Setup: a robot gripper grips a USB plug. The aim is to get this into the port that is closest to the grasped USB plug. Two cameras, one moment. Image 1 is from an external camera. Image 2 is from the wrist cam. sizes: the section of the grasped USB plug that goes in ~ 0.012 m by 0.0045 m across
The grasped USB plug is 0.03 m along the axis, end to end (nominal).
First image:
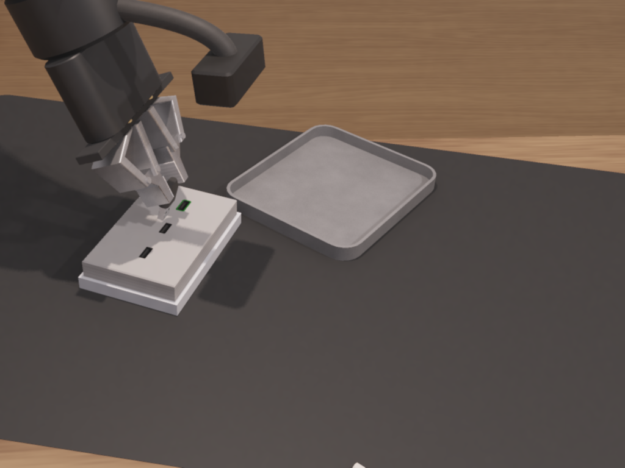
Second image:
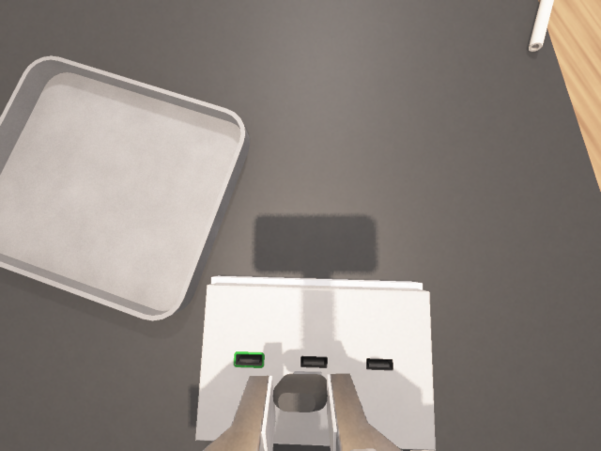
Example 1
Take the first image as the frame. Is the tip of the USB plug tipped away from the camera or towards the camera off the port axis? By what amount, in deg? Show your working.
Tip at [163, 216]
30 mm back along its center line: [171, 181]
If it were straight, that would be at [161, 181]
The difference has a component of 0.7 px away from the camera
At about 0.8 px/mm, that's 0.7 / 0.8 = 0.9 mm
Its back end leans asin(0.9 / 30) = 2° that way, so its tip points towards the camera
Answer: towards, 2 degrees
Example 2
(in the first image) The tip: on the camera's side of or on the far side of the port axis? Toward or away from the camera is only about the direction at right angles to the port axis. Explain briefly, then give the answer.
The first image: tip at [163, 216], port at [165, 228]
The second image: tip at [307, 377], port at [314, 362]
Let g be the gap along the axis, d the offset away from the first image's camera, and s the offset to the right in the first image
s ≈ -1.3 mm
In the first image it looks 8.9 mm out along the axis: 0.8 g + 0.61 d = 8.9
In the second image it looks -3.3 mm across the axis (right is positive): -0.93 d - 0.36 s = -3.3
Solving: g = 8.0 mm, d = 4.1 mm
Answer: far side
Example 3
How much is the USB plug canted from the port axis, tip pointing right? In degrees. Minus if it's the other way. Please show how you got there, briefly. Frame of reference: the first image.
Tip at [163, 216]
30 mm back along its center line: [171, 181]
If it were straight, that would be at [161, 181]
The difference has a component of 10.3 px right
At about 1.44 px/mm, that's 10.3 / 1.44 = 7.2 mm
Its back end leans asin(7.2 / 30) = 14° that way, so its tip points left
Answer: -14
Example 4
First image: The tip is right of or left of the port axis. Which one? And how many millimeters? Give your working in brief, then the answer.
Tip at [163, 216], port at [165, 228]
Gap along the axis ≈ 8.1 mm
Pushed straight in, it lands at [163, 224]
Its miss has a component of 1.8 px left
Scale that way ≈ 1.4 px/mm
Offset = 1.8 / 1.4 = 1.3 mm
Answer: left, 1.3 mm
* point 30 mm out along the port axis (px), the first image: [163, 194]
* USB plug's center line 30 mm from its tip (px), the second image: [296, 402]
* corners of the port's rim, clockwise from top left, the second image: [300, 355], [327, 356], [327, 368], [300, 367]
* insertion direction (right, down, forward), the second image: [0.01, 0.13, 0.99]
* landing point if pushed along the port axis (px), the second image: [307, 368]
